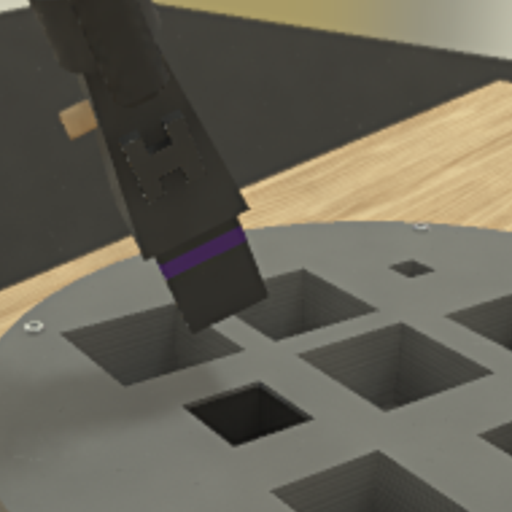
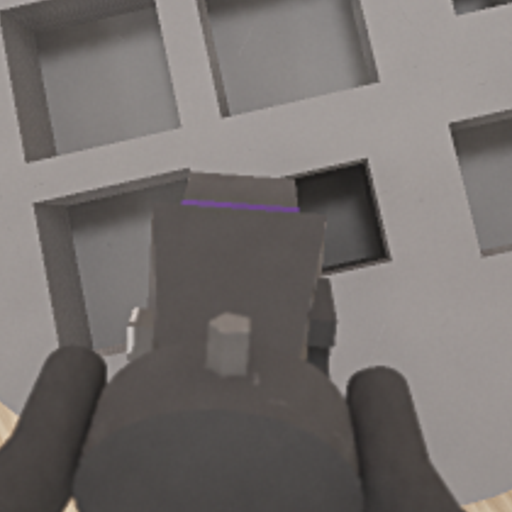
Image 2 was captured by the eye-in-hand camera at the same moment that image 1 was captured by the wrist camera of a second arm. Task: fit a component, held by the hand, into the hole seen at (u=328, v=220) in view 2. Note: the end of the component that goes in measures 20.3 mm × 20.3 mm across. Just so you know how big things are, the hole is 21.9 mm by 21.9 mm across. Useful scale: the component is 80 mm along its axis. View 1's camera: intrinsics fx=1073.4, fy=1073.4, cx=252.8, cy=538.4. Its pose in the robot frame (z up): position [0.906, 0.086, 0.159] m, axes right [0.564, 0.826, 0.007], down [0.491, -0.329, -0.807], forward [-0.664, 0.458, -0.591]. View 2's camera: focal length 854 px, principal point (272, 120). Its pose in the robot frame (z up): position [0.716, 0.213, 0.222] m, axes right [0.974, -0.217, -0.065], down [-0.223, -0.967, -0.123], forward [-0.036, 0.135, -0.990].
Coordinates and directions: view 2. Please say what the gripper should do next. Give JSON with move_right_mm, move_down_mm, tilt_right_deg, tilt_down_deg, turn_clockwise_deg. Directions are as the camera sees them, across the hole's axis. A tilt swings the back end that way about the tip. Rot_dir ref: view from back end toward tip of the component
{"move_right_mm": 17.6, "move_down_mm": -0.5, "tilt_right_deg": -4, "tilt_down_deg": -22, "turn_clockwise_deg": -18}
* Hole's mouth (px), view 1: (247, 412)
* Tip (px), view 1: (219, 296)
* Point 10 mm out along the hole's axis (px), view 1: (247, 375)
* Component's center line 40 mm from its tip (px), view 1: (156, 150)
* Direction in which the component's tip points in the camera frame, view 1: [0.32, 0.63, 0.71]
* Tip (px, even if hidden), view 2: (239, 222)
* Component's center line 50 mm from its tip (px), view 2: (229, 354)
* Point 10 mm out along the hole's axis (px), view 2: (328, 220)
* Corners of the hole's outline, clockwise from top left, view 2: (269, 183), (364, 162), (387, 258), (291, 279)
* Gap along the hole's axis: 23 mm
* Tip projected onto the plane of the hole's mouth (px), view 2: (249, 222)
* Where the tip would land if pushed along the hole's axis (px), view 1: (220, 380)

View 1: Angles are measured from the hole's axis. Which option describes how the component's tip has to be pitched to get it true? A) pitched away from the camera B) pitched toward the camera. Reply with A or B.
B

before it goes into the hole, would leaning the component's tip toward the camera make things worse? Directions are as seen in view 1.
no
